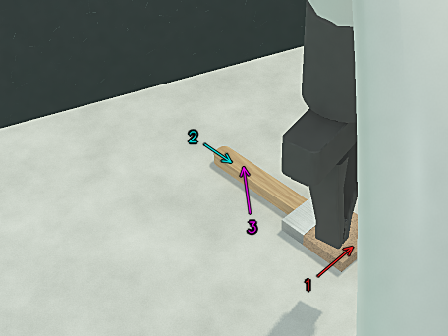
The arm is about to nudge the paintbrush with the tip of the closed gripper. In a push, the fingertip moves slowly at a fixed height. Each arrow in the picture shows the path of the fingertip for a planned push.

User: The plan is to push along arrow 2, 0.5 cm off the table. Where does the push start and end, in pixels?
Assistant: From [204, 144] to [230, 162]

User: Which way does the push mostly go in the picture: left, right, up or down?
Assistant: right

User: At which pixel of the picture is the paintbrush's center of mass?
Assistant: [302, 210]

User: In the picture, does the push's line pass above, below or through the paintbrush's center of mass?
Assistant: Through it

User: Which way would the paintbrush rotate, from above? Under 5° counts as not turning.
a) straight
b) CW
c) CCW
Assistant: a
